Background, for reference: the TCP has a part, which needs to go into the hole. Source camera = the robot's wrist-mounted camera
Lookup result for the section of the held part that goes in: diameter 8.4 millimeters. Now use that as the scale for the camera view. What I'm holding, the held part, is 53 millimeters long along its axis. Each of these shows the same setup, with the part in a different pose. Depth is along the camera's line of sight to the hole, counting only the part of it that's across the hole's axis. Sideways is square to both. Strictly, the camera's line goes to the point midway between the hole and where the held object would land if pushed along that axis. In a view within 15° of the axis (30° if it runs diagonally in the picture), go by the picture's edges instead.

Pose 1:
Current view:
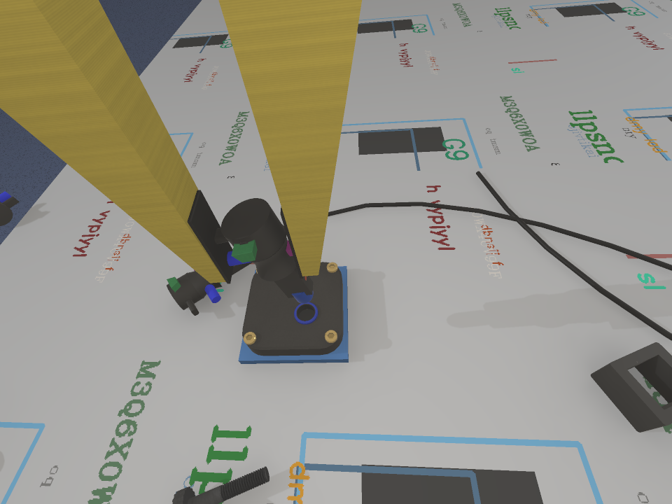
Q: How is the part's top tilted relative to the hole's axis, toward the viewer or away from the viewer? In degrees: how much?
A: away, 5°
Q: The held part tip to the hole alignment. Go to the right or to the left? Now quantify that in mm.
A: left, 2.2 mm
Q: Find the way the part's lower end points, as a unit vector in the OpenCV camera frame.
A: [0.31, 0.58, 0.75]

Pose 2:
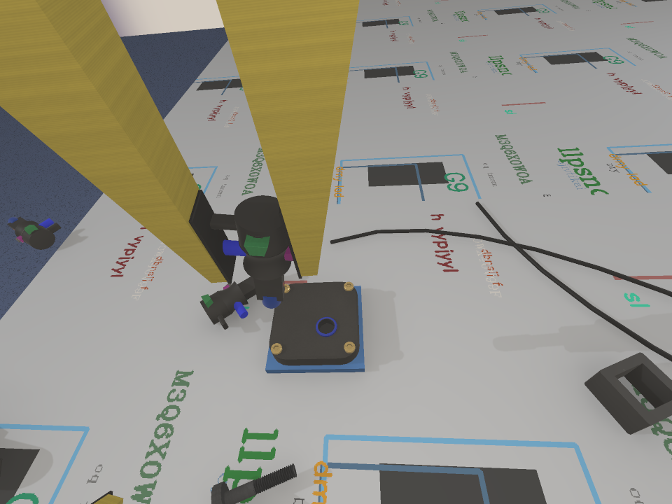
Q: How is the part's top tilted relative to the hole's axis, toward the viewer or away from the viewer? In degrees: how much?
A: toward, 3°
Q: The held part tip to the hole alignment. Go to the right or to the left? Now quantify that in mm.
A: right, 22.7 mm
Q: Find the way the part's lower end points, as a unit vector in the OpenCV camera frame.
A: [-0.08, 0.66, 0.75]

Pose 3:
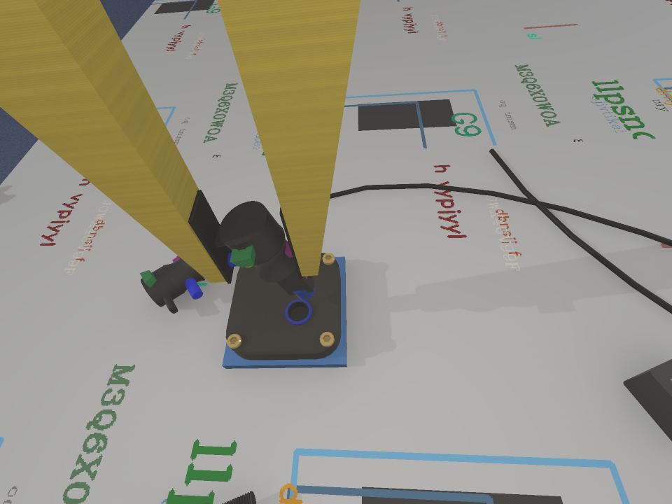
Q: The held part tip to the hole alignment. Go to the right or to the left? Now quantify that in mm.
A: left, 6.5 mm
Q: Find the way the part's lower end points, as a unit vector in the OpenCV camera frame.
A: [0.33, 0.53, 0.78]

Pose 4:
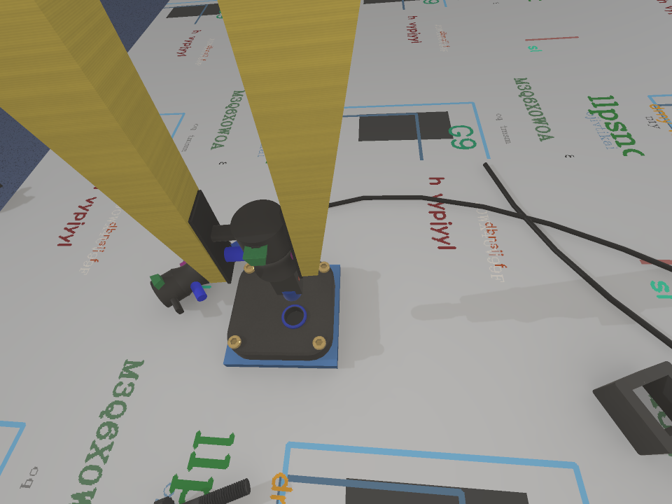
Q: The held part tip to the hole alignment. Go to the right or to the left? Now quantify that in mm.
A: left, 3.7 mm
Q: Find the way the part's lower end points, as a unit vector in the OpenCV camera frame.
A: [0.12, 0.55, 0.83]

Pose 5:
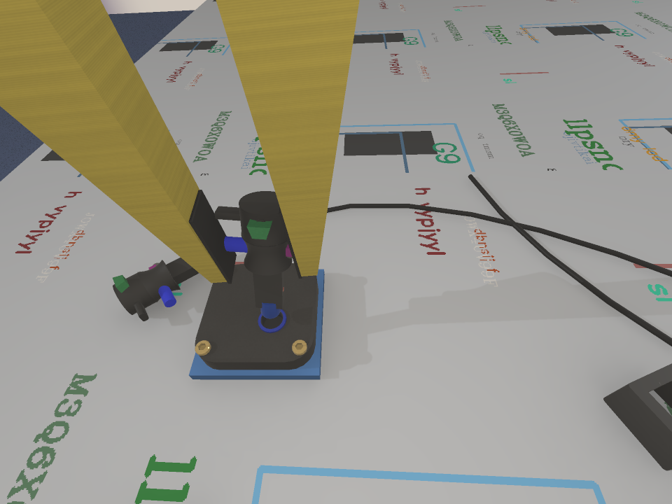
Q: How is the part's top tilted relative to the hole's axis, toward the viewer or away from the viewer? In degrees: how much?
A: away, 10°
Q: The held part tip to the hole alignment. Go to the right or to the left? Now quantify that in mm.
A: left, 0.5 mm
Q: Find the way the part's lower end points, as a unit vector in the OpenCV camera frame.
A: [-0.07, 0.81, 0.57]

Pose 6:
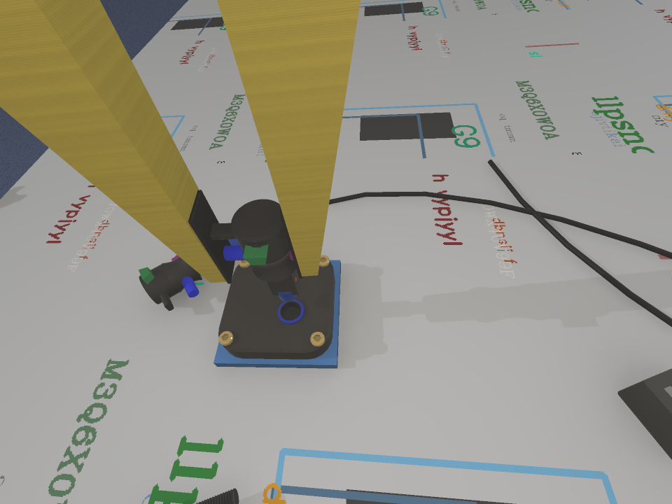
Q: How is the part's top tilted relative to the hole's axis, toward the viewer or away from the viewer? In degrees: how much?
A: toward, 3°
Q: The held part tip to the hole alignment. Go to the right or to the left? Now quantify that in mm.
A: left, 1.8 mm
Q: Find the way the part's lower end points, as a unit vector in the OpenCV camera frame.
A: [0.07, 0.56, 0.83]
